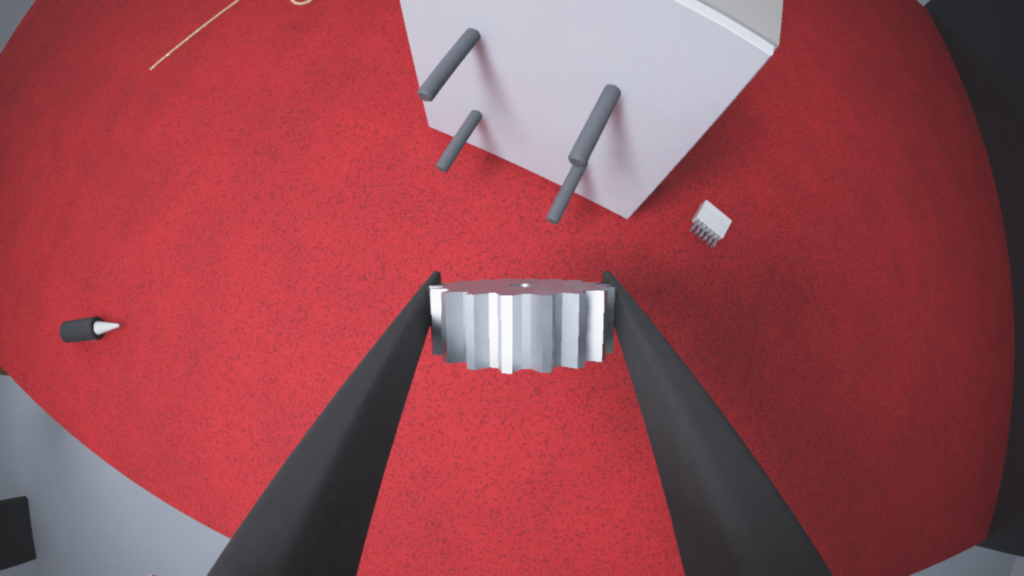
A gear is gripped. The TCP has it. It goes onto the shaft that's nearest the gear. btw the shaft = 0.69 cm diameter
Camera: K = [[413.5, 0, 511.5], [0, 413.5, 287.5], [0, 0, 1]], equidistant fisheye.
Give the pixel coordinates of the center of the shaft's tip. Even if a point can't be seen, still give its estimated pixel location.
(575, 162)

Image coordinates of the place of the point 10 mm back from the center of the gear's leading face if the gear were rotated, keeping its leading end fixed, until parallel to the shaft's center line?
(505, 317)

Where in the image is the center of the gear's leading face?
(522, 285)

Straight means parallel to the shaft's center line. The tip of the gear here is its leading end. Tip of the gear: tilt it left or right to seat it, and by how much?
Right by 27°

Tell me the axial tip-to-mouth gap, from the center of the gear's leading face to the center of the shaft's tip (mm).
49

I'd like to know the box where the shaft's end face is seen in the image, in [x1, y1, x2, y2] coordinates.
[569, 158, 582, 167]

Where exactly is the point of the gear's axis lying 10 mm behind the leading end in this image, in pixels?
(522, 320)

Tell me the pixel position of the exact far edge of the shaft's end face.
(574, 166)

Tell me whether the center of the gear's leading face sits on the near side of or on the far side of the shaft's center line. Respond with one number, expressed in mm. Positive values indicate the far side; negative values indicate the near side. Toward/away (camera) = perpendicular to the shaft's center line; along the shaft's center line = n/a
-12

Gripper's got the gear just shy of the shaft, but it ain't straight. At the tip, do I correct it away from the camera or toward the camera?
Away

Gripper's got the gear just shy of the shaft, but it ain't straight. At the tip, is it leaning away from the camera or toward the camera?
Toward

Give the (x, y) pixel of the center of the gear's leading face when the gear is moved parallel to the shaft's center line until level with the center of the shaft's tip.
(590, 149)
